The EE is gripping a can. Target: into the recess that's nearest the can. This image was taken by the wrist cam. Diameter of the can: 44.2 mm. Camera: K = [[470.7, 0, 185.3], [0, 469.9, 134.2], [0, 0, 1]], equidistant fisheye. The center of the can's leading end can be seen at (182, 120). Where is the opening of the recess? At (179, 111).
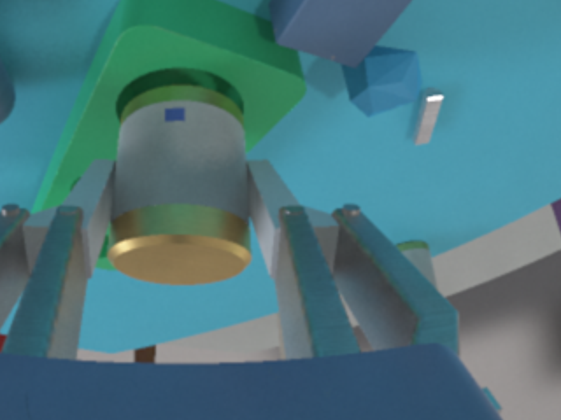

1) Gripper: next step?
It's lined up and straight, so push it straight in.
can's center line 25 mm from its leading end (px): (181, 181)
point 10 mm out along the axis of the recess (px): (179, 133)
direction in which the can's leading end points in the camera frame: [0.01, -0.83, 0.56]
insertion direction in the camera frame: [-0.01, -0.81, 0.58]
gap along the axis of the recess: 5 mm
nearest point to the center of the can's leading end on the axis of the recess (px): (179, 122)
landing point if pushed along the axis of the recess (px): (182, 110)
